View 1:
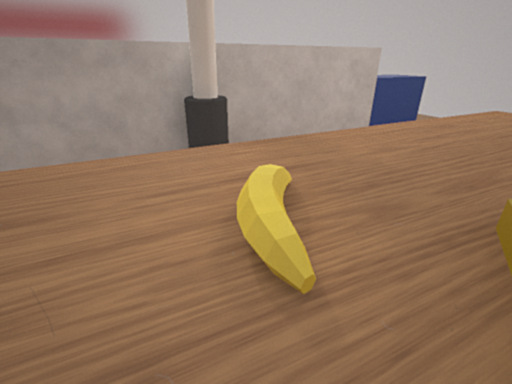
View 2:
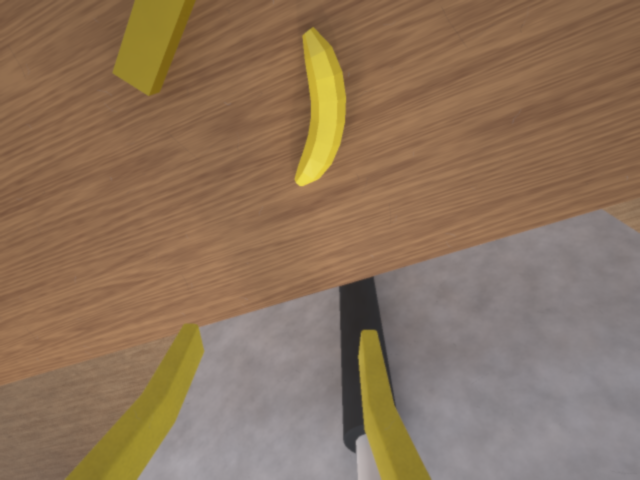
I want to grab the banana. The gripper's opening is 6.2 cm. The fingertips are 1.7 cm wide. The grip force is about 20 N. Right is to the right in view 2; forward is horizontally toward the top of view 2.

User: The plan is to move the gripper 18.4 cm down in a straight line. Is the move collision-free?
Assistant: Yes
